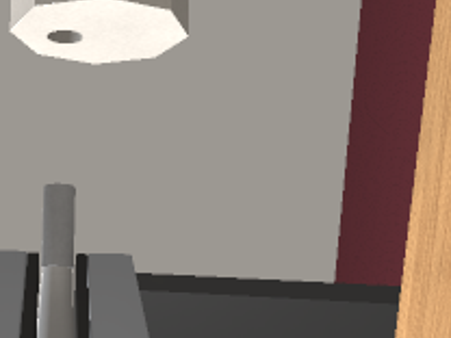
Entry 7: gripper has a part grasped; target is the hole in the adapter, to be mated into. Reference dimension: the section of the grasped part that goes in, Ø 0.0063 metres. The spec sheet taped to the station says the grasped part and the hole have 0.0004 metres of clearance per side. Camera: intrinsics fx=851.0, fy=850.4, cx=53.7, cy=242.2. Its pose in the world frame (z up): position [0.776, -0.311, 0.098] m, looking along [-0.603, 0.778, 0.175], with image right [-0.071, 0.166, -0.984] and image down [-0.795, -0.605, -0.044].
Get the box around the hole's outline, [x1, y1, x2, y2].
[47, 30, 83, 43]
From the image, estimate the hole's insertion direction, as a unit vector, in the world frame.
[0.71, 0.71, 0.04]
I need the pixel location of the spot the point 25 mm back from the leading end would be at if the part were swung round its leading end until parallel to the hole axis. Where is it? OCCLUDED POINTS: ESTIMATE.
[55, 314]
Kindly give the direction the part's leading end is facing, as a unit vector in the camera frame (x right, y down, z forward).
[0.03, -0.99, 0.13]
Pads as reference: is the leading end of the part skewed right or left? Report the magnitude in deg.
0 degrees
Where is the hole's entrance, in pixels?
[65, 37]
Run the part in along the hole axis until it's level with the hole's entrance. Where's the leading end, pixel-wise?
[63, 44]
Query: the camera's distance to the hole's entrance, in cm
17.1 cm
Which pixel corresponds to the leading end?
[59, 186]
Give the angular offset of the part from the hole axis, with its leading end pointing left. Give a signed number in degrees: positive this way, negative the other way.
0
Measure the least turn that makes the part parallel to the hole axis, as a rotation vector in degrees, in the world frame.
[0, 0, 0]
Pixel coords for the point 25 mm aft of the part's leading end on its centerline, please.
[55, 314]
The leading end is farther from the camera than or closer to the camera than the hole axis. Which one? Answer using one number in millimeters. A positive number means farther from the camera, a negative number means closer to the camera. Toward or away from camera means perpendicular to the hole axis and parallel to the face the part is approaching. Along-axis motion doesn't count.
4
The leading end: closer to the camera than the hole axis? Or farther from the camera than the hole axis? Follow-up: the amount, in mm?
farther, 4 mm
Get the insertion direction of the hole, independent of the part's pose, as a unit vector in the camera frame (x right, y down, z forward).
[0.03, -0.99, 0.13]
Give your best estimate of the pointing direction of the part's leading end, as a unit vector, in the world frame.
[0.71, 0.71, 0.04]
